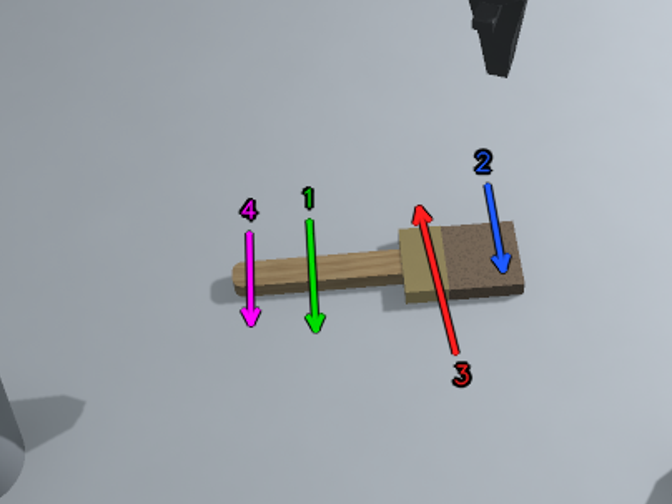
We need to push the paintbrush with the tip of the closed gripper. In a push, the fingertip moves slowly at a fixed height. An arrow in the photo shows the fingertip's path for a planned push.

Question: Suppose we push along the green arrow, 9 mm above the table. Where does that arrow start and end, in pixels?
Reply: From (309, 221) to (315, 329)

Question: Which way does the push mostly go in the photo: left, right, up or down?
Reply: down

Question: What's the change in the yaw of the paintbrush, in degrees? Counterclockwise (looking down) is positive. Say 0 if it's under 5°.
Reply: 33
